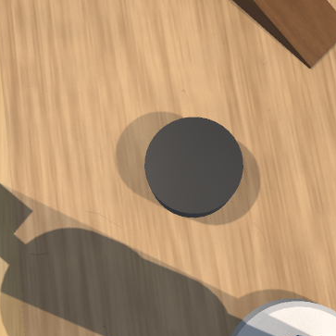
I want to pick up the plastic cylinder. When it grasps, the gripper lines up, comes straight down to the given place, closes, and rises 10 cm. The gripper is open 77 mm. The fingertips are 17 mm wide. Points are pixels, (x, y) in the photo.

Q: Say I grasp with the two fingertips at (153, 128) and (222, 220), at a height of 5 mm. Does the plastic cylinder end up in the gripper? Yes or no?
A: Yes
